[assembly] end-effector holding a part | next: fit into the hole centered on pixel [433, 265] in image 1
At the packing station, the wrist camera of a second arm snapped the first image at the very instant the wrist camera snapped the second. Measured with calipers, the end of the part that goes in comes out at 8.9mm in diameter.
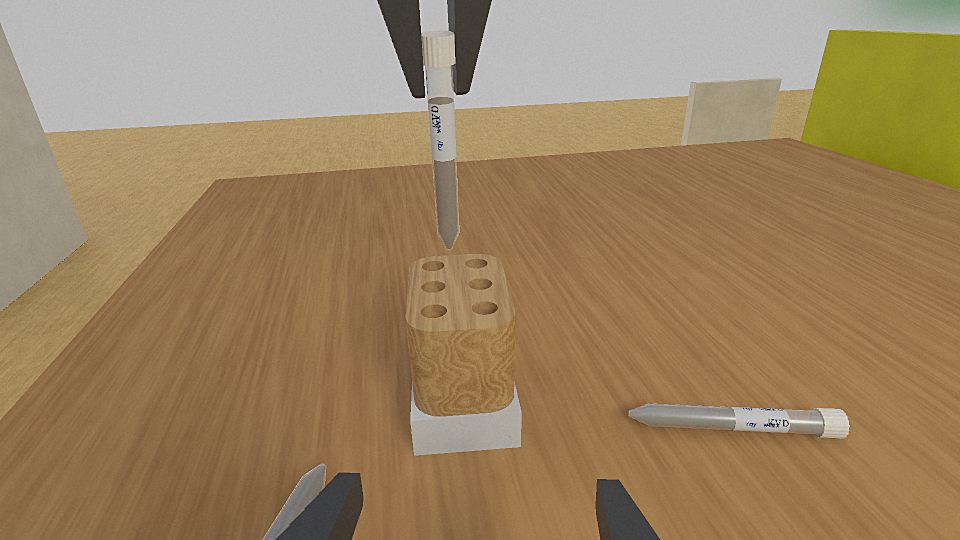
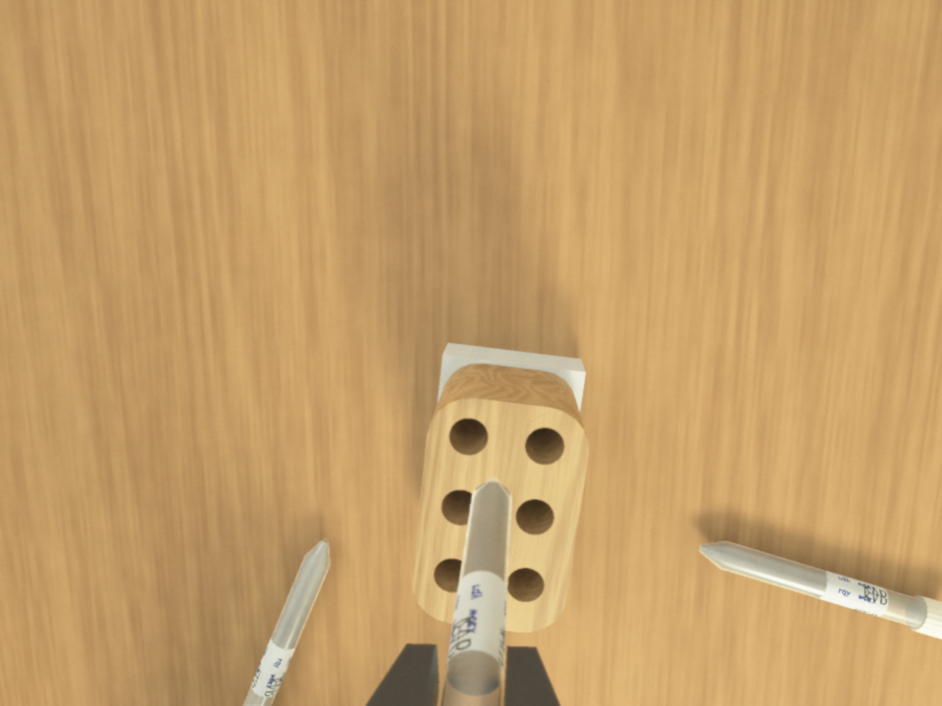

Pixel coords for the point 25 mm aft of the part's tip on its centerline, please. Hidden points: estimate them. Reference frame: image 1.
(446, 193)

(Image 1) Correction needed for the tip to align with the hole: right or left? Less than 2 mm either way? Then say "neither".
left

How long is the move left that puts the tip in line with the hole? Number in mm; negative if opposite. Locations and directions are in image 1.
7.1

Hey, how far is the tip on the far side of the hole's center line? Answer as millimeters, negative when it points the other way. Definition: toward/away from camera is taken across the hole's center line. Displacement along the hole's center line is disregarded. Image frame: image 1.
-6.5

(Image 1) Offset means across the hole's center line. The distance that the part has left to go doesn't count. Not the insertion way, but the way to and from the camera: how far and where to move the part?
6.5 mm farther from the camera

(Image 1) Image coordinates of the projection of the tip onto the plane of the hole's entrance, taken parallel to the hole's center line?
(450, 271)

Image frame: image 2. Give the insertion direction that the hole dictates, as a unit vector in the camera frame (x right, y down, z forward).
[0.06, -0.21, 0.98]

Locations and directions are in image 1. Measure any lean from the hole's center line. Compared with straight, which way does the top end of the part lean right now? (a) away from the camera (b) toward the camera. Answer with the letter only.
b

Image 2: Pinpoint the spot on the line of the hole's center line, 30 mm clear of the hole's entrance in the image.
(459, 483)

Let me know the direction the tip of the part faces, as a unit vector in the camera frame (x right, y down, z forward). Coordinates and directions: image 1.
[0.02, 0.82, 0.58]

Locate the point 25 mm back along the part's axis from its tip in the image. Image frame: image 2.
(487, 544)

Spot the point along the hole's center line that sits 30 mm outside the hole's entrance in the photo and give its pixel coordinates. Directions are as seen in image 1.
(428, 198)

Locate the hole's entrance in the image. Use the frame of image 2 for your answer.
(468, 436)

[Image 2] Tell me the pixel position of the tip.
(493, 481)

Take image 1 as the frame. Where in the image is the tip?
(449, 249)

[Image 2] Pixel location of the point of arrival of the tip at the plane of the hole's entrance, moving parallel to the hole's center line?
(494, 465)

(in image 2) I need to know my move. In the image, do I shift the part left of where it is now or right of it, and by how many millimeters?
Left of it, 7.2 mm

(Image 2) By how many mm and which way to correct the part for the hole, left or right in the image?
7.2 mm left

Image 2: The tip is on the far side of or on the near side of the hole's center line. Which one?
far side

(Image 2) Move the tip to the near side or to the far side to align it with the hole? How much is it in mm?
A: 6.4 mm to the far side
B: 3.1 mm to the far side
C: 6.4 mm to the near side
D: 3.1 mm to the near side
C
